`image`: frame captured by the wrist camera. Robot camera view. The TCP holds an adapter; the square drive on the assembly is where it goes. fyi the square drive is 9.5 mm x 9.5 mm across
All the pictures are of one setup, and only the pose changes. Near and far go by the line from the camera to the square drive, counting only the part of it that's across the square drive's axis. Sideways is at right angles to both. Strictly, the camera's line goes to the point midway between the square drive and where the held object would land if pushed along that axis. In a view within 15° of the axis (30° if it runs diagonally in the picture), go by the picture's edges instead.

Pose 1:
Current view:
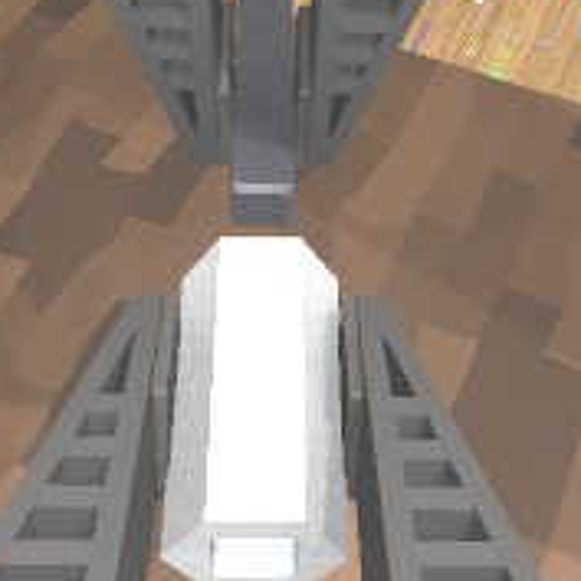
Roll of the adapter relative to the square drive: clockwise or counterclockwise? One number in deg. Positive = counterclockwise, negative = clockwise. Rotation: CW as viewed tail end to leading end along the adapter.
0.0

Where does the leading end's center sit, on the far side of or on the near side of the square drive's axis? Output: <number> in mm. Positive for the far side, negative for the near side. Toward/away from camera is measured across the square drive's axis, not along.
0

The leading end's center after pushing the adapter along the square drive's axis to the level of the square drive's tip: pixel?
(261, 210)

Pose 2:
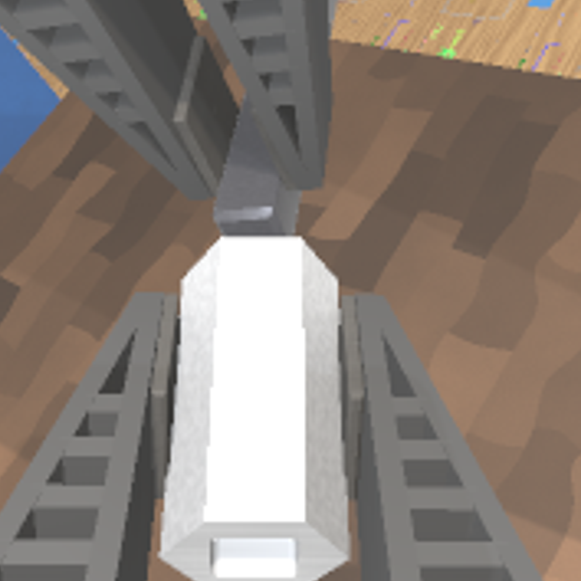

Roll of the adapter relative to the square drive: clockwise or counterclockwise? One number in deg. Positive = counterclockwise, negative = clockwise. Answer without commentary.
-17.5

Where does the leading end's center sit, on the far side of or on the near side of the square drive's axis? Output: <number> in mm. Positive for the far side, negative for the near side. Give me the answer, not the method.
-1

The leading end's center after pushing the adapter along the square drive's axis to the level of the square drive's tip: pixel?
(268, 237)

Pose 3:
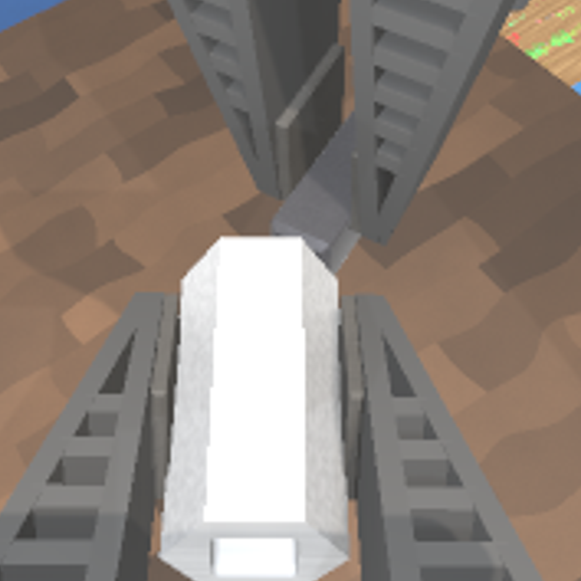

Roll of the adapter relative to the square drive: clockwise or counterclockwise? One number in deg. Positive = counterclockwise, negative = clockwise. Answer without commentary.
-0.8

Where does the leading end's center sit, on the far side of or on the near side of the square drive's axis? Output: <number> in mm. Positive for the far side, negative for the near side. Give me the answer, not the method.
1

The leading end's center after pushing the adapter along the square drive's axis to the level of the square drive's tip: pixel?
(279, 251)

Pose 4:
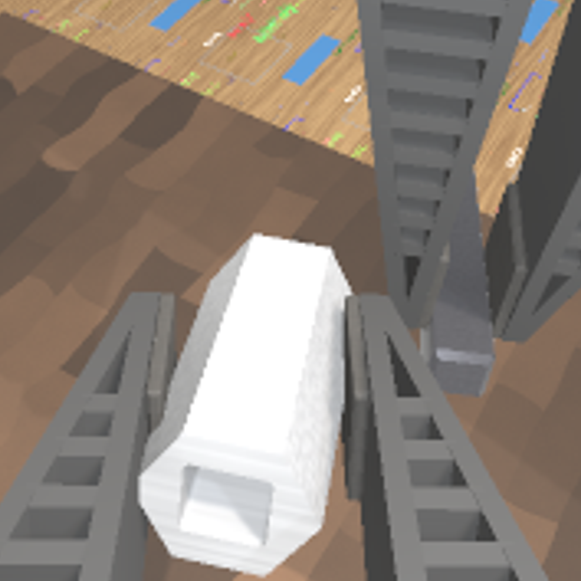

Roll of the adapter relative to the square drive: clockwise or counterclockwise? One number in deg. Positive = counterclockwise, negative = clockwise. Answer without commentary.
1.1

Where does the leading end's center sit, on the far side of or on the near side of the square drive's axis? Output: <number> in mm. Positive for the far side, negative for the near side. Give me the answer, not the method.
-20

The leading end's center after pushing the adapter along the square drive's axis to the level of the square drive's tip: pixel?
(286, 281)

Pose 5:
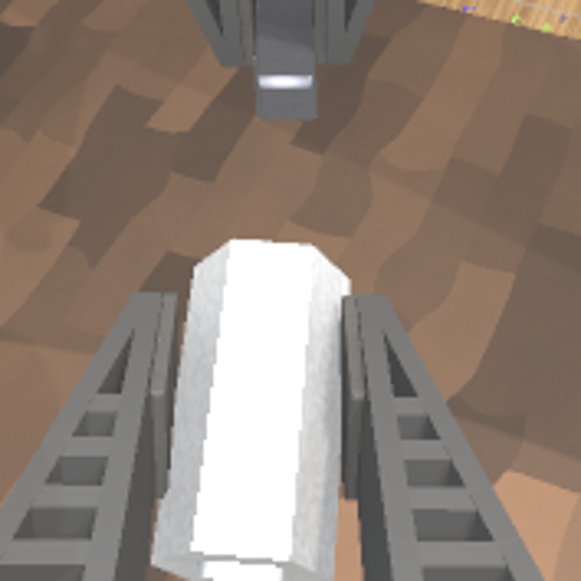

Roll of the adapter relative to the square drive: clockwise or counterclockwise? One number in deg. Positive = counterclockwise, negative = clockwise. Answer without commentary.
-3.5

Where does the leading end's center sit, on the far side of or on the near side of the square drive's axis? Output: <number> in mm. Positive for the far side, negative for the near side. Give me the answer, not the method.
1

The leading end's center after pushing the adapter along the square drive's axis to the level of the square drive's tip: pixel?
(274, 108)

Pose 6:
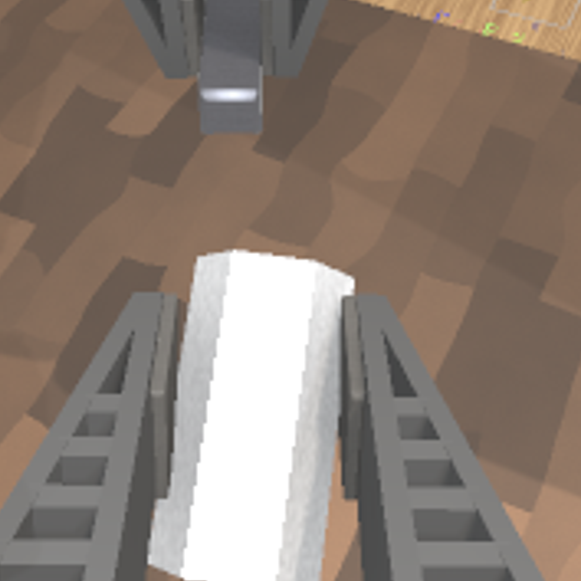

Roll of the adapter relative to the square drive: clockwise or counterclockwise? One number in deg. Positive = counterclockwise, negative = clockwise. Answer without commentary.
-1.7

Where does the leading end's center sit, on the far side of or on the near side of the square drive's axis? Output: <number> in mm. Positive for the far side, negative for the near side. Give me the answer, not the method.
0

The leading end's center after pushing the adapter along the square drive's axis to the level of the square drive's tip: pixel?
(277, 119)

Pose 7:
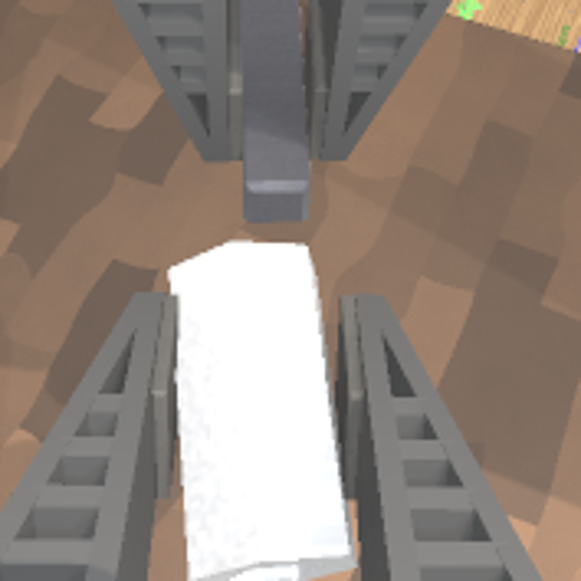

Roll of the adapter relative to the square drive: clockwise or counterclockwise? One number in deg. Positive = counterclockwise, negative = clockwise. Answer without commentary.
-19.8

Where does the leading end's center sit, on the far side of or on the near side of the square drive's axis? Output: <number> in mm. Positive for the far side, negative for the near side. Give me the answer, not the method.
0

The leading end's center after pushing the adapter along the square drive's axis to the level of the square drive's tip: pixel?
(243, 210)

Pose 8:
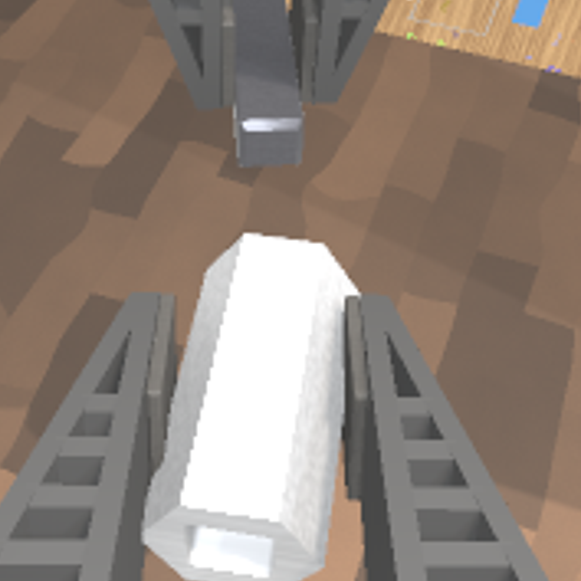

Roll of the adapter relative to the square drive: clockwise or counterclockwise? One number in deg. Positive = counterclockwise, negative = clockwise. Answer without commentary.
0.0

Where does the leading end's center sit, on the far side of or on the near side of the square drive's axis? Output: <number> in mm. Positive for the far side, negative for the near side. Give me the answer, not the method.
9

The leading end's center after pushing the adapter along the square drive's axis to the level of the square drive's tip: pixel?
(272, 189)
